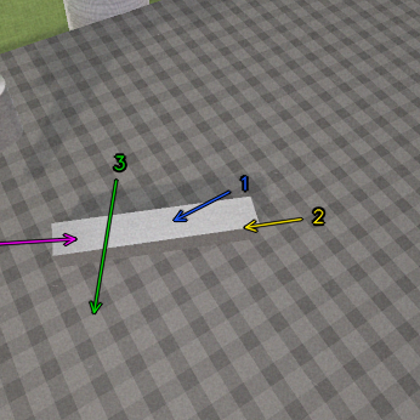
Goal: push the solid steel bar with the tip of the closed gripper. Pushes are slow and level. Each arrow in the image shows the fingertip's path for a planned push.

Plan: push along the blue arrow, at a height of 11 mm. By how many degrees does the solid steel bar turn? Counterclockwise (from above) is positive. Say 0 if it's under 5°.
-12
